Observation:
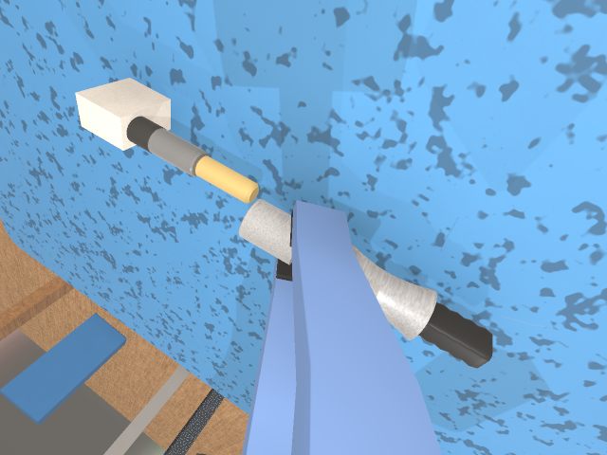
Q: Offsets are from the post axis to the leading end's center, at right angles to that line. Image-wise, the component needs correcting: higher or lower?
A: Higher
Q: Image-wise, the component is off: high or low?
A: Low
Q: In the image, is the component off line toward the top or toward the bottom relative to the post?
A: Toward the bottom
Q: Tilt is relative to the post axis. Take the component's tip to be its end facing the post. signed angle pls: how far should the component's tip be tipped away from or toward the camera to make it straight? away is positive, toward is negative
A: +4°
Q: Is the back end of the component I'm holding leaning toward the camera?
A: No.
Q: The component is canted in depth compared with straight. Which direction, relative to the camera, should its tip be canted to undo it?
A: Away from the camera
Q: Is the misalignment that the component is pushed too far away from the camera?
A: Yes
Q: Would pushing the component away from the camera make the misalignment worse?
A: Yes
